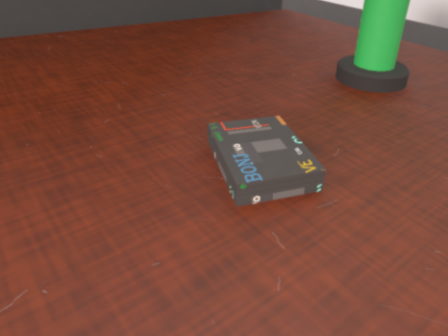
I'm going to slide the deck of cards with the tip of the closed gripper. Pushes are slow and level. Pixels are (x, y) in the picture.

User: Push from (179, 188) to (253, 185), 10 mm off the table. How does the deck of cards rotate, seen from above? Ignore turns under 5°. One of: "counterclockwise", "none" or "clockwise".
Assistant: counterclockwise
